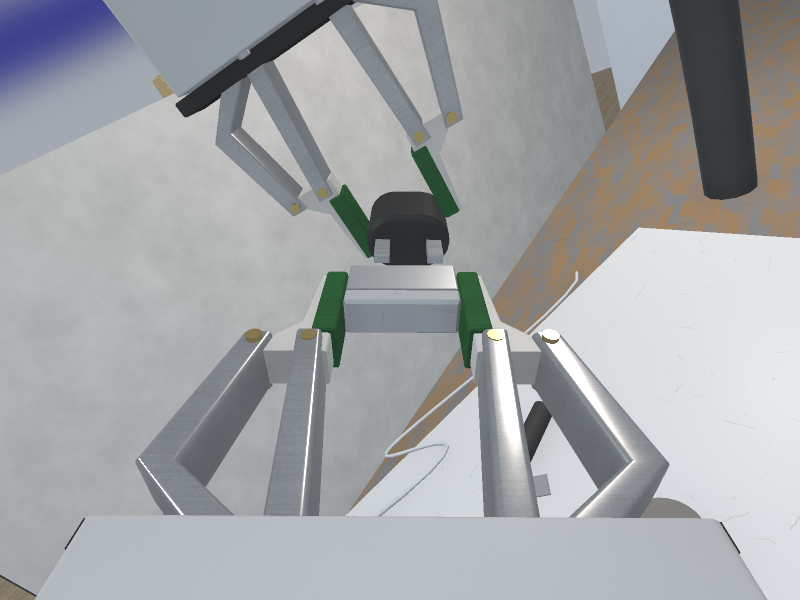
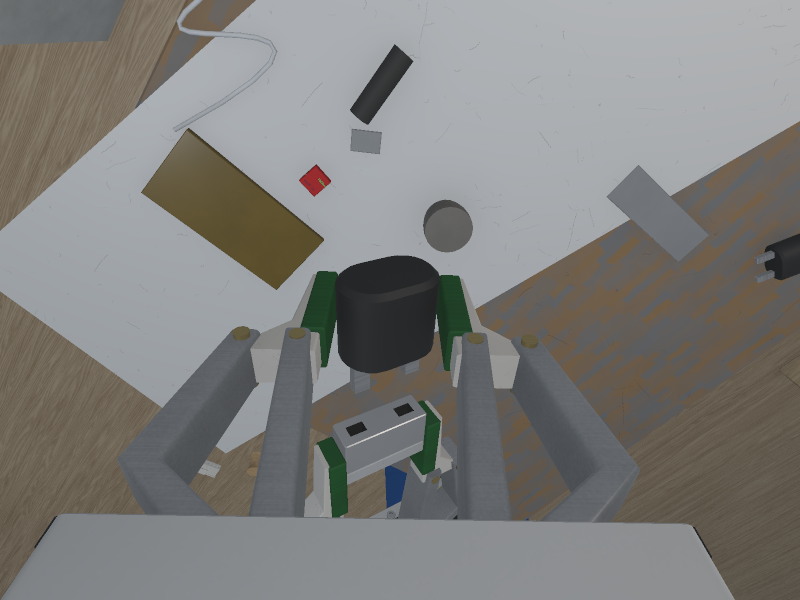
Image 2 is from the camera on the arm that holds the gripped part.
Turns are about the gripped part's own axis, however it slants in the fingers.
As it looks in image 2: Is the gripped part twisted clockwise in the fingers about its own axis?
No

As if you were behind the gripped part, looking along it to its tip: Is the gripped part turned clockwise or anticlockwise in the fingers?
Anticlockwise

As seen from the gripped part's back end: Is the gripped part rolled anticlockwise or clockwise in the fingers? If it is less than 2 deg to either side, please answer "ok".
Anticlockwise

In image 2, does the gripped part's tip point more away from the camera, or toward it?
Away
